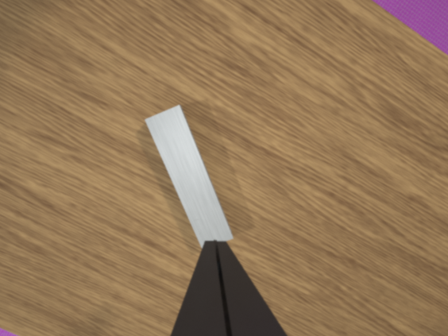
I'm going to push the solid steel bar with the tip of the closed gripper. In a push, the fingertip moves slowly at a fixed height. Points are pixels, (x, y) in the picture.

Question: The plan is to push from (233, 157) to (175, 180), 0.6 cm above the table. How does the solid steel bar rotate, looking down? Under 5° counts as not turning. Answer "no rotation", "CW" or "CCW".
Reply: CCW
